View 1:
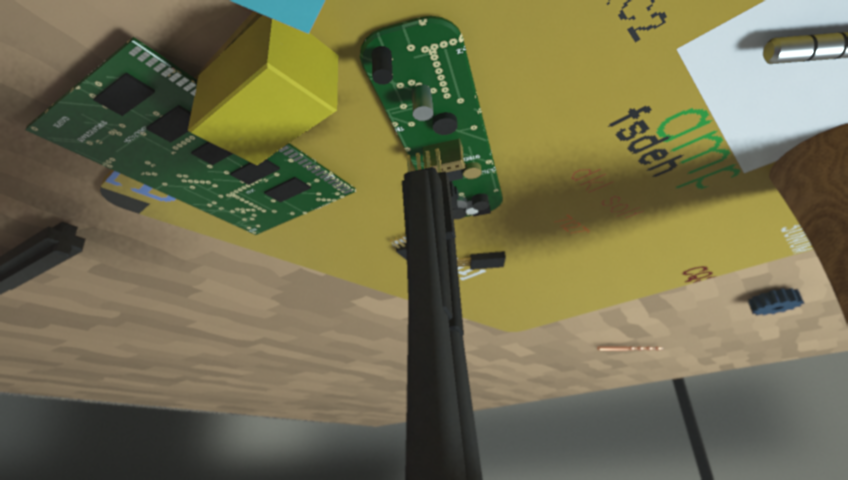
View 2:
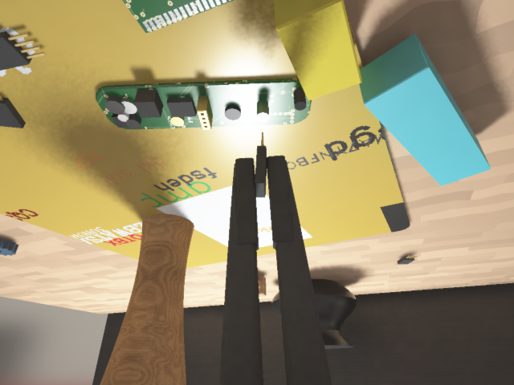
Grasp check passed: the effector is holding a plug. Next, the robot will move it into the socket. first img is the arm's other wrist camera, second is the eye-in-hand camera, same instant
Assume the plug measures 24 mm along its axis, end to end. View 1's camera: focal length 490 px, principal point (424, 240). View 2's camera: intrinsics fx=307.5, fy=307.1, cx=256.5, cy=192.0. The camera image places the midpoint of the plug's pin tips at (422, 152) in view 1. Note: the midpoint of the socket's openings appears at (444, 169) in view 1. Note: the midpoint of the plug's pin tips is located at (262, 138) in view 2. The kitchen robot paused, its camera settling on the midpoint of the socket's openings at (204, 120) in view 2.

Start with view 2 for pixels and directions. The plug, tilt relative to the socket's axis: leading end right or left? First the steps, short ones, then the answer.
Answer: Leading end at (262, 138)
20 mm back along its center line: (260, 180)
If it were straight, that would be at (263, 180)
The difference has a component of 2.7 px left
At about 2.67 px/mm, that's 2.7 / 2.67 = 1.0 mm
Its back end leans asin(1.0 / 20) = 3° that way, so its leading end points right
=> right
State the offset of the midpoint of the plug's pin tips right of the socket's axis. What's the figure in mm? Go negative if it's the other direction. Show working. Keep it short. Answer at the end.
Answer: Leading end at (262, 138), socket at (204, 120)
Gap along the axis ≈ 11.6 mm
Pushed straight in, it lands at (262, 117)
Its miss has a component of 58.2 px right
Scale that way ≈ 2.36 px/mm
Offset = 58.2 / 2.36 = 24.7 mm
=> +24.7
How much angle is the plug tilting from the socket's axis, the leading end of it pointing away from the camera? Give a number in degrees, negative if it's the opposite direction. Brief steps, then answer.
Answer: Leading end at (262, 138)
20 mm back along its center line: (260, 180)
If it were straight, that would be at (263, 180)
The difference has a component of 0.3 px farther from the camera
At about 1.44 px/mm, that's 0.3 / 1.44 = 0.2 mm
Its back end leans asin(0.2 / 20) = 1° that way, so its leading end points closer to the camera
=> -1
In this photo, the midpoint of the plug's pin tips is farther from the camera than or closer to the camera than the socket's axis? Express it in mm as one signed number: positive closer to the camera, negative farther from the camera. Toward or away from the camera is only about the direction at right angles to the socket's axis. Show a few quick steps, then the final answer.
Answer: View 2: leading end at (262, 138), socket at (204, 120)
View 1: leading end at (422, 152), socket at (444, 169)
Let g be the gap along the axis, d the offset away from view 2's camera, and s the offset to the right in view 2
s ≈ 24.6 mm
In view 2 it looks 3.6 mm out along the axis: 0.74 g + 0.66 d - 0.08 s = 3.6
In view 1 it looks -5.1 mm across the axis (right is positive): 1.0 d - 0.02 s = -5.1
Solving: g = 11.6 mm, d = -4.6 mm
=> +4.6
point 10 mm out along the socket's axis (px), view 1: (447, 196)
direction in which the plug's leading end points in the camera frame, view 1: [-0.08, -0.91, 0.41]
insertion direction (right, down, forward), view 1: [-0.06, -0.89, 0.46]
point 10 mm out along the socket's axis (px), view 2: (202, 139)
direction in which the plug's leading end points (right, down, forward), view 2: [0.05, -0.87, 0.49]
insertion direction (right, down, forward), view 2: [0.00, -0.87, 0.49]
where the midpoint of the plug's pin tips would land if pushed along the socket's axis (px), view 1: (419, 117)
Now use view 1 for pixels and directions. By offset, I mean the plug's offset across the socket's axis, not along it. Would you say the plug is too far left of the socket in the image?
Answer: Yes
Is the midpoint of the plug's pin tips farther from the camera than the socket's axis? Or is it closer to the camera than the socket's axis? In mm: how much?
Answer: 24.4 mm closer
